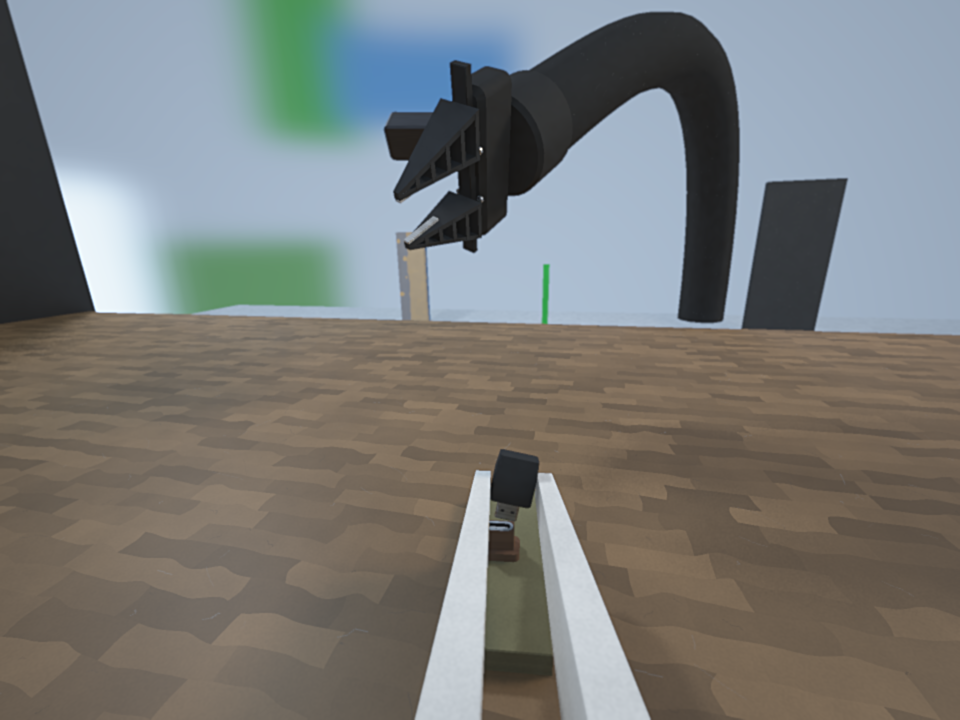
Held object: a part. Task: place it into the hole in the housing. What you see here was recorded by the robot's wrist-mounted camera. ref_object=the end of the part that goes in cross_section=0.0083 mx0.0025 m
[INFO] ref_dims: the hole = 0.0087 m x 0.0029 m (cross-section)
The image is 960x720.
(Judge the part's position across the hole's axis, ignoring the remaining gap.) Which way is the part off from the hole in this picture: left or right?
right
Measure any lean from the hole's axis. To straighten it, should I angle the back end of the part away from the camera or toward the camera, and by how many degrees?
Toward the camera, 10 degrees
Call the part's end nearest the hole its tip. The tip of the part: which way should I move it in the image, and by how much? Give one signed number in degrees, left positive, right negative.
-12°
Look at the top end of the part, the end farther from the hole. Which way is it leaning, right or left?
Right
